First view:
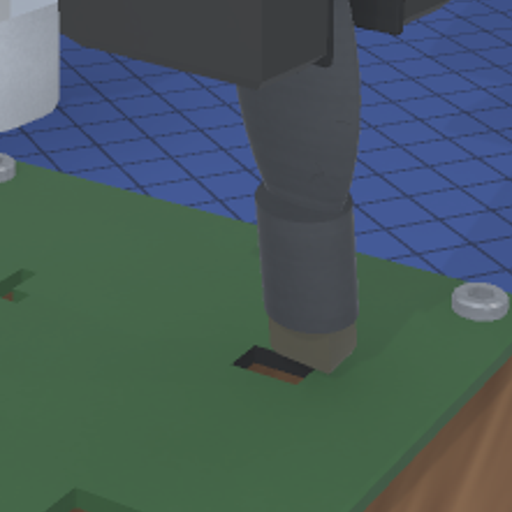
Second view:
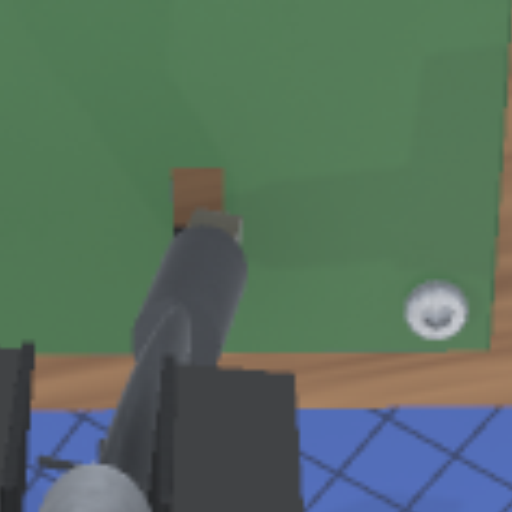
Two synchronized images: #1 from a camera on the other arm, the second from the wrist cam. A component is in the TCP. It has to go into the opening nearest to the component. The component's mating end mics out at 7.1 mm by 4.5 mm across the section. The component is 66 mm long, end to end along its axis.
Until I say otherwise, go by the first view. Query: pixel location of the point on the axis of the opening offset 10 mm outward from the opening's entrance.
[278, 272]
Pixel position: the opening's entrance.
[275, 364]
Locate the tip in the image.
[314, 352]
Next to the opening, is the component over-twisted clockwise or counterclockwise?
clockwise
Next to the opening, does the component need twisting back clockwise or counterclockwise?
counterclockwise
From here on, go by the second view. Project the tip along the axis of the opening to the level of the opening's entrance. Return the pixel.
[216, 232]
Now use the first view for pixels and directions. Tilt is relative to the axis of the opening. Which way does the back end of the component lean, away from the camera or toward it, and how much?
Toward the camera, 10 degrees.
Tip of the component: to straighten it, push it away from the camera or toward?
Toward
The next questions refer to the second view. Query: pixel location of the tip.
[216, 240]
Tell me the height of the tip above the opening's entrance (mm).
1.5 mm
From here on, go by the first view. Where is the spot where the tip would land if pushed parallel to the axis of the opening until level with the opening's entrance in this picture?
[313, 366]
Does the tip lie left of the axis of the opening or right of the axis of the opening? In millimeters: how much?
Right, 3.8 mm
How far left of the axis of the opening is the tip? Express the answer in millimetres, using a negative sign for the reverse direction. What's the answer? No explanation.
-3.8
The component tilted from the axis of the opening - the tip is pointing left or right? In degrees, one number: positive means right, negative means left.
+5
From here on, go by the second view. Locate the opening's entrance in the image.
[198, 201]
